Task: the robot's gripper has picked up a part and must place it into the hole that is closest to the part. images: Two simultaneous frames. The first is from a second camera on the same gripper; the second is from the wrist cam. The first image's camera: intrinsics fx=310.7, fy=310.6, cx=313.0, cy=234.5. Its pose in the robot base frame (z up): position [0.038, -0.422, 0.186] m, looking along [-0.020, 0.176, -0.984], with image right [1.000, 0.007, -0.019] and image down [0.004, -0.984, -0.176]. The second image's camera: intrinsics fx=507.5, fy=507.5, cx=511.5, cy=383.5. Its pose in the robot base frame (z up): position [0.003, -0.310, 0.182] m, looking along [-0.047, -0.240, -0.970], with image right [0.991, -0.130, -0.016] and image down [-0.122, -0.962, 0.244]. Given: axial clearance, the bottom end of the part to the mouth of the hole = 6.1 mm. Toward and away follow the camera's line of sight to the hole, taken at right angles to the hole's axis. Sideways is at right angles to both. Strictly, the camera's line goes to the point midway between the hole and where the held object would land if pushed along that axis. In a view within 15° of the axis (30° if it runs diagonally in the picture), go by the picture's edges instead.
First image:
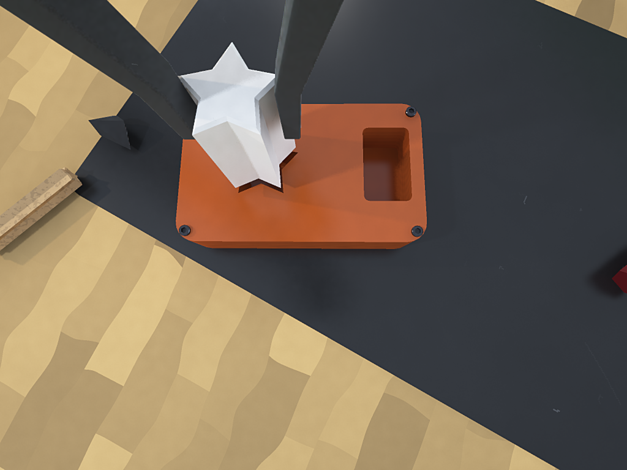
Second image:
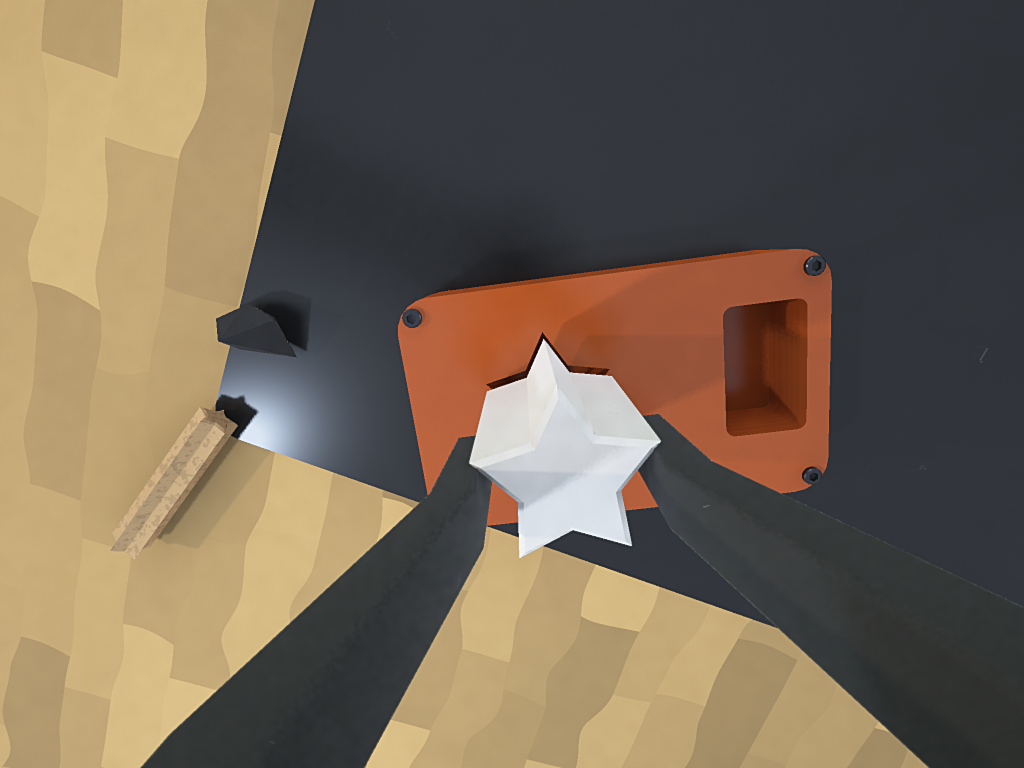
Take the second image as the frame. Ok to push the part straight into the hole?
Yes. It's lined up and straight, so slide it straight in.
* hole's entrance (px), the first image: (261, 163)
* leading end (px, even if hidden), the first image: (259, 159)
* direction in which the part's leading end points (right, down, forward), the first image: [0.02, 0.18, 0.98]
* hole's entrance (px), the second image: (549, 396)
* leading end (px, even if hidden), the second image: (551, 402)
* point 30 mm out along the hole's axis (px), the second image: (556, 426)
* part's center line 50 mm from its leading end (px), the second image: (564, 468)
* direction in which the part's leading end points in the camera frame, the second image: [0.02, -0.24, 0.97]
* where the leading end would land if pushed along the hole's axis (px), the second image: (550, 396)
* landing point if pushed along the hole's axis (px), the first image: (261, 164)
